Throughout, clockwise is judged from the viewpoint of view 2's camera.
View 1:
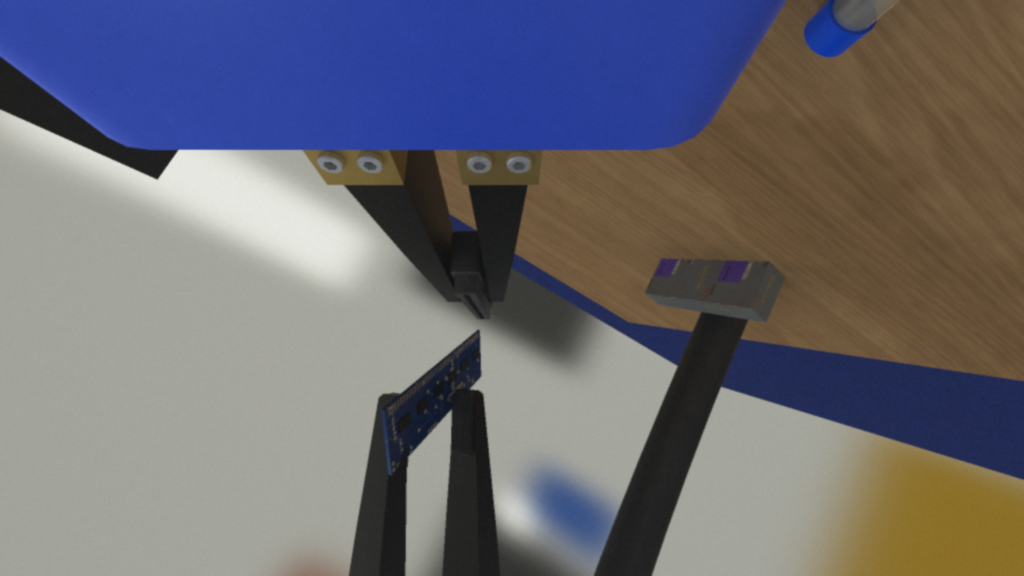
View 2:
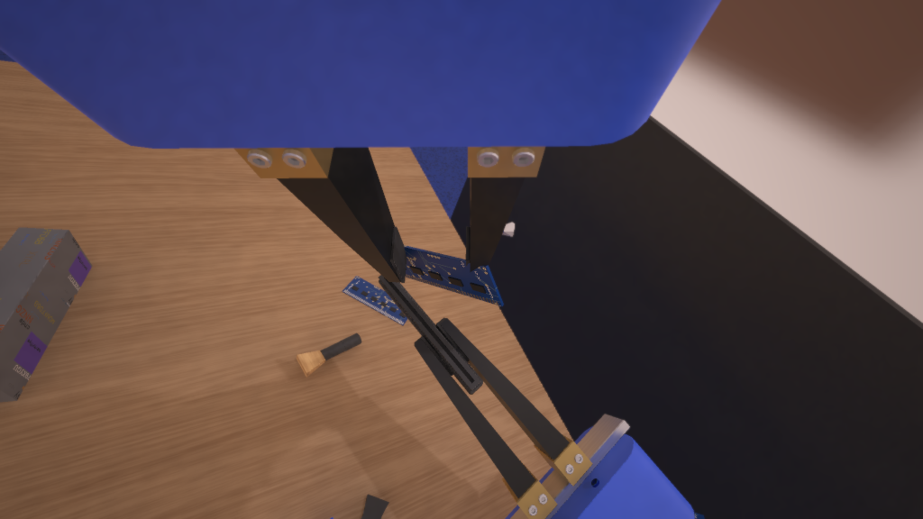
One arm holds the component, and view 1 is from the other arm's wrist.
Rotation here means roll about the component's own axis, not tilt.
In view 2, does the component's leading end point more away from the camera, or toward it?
away
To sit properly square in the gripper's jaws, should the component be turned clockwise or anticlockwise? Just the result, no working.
anticlockwise
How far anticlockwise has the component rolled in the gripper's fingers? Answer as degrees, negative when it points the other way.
-31
